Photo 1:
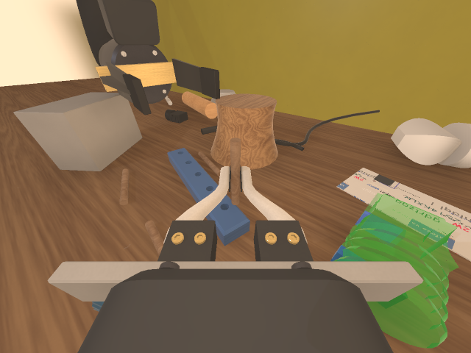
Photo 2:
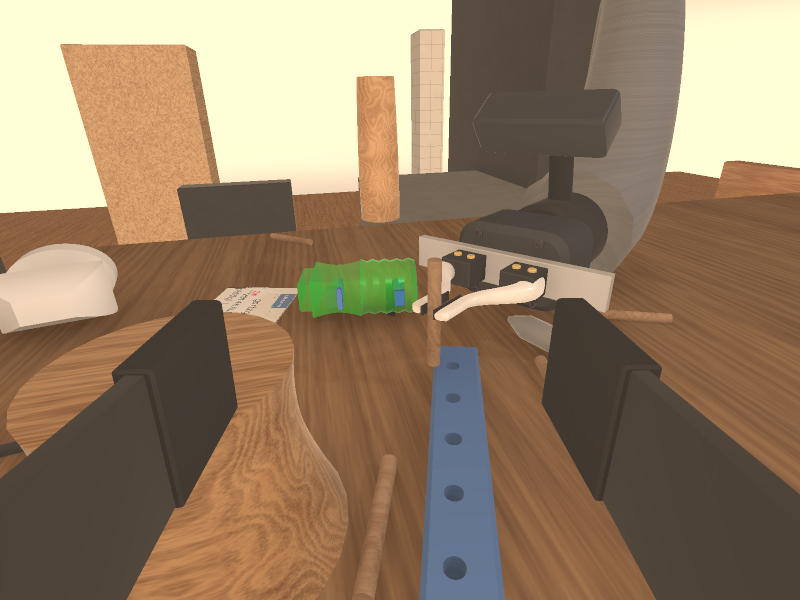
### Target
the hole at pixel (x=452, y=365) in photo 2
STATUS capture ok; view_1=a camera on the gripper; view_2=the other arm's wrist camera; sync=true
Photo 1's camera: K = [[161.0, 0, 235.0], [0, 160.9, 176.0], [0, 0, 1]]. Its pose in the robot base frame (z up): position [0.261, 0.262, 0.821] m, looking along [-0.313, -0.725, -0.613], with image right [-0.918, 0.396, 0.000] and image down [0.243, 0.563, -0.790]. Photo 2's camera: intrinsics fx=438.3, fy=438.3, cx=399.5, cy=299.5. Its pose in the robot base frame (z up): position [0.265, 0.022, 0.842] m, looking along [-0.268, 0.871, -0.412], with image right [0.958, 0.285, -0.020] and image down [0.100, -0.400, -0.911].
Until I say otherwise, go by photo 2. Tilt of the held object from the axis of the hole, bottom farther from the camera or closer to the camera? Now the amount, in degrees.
0.0°

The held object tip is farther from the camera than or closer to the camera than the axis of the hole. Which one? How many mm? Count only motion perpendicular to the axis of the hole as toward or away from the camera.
1.0 mm farther

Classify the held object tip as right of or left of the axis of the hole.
left

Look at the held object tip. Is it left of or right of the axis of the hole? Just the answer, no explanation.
left
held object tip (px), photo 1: [235, 202]
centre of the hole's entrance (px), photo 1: [224, 206]
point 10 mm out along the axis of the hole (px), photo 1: [224, 196]
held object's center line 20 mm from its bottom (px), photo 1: [235, 181]
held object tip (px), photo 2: [433, 363]
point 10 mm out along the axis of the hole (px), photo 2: [453, 346]
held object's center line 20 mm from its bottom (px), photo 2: [434, 323]
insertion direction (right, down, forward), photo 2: [0.02, 0.91, 0.41]
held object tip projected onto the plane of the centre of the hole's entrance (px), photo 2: [433, 363]
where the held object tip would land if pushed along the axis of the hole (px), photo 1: [235, 202]

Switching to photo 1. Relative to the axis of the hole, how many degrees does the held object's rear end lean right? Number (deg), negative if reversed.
0.0
